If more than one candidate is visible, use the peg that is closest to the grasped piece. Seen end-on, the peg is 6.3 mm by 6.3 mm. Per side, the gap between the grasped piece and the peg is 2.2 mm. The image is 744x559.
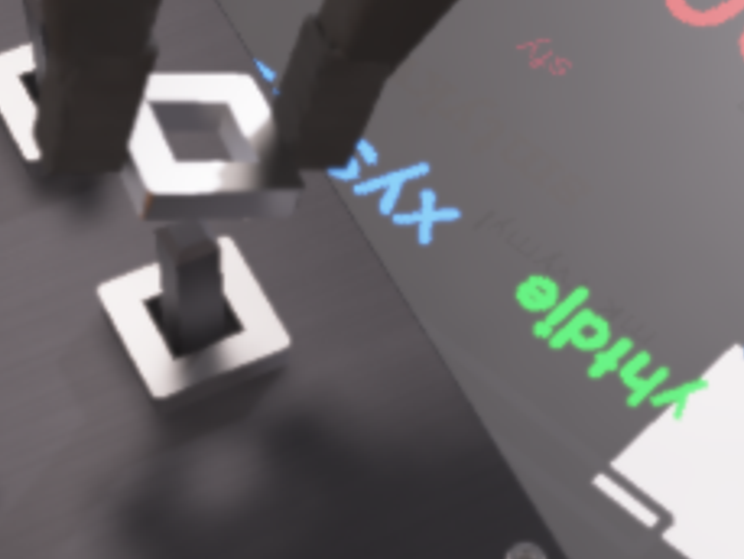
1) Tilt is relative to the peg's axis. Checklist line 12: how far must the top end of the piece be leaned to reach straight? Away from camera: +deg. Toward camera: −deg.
-10.2°
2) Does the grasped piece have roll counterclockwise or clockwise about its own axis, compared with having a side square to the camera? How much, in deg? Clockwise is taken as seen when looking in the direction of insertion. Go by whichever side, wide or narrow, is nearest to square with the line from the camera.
Counterclockwise, 31.3°
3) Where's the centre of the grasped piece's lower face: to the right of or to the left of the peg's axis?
Right
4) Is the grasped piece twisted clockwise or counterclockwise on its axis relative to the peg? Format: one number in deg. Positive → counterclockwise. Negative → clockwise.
-6.6
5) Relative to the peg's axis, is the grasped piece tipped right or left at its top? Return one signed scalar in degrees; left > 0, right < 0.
-17.9
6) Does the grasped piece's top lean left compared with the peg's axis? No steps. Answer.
No
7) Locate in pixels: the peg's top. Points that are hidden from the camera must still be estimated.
[188, 232]
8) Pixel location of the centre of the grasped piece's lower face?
[191, 162]
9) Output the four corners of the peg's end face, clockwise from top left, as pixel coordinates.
[167, 226], [195, 215], [209, 238], [180, 249]
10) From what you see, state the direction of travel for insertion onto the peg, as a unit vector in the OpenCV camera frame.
[0.02, 0.41, 0.91]
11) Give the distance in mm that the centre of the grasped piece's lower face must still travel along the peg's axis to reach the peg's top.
12.2 mm
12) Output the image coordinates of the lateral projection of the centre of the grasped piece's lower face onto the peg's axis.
[184, 165]
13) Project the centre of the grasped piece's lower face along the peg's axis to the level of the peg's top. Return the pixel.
[195, 229]
